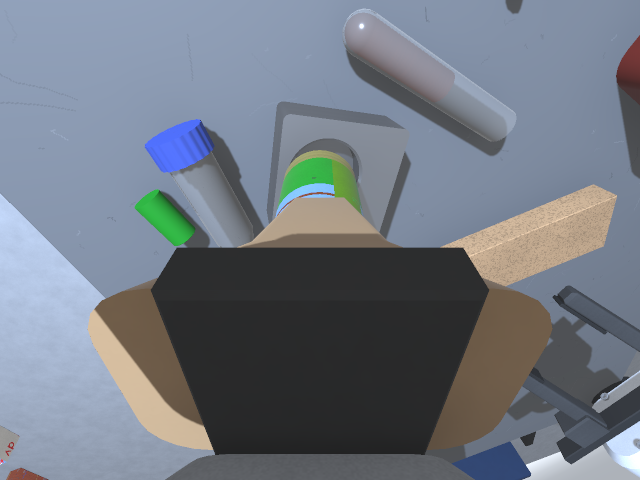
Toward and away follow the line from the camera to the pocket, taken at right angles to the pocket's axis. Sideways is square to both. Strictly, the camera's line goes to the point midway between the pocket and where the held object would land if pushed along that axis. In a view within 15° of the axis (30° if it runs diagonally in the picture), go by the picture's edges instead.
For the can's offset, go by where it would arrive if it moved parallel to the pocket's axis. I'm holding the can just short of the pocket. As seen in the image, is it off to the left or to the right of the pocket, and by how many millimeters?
To the left, 4 mm
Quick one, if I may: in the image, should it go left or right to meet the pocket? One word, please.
right
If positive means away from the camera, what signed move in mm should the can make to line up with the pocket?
+3 mm
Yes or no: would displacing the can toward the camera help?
No
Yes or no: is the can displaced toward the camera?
Yes
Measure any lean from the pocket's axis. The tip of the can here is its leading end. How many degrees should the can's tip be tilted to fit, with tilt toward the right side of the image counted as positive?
-11°
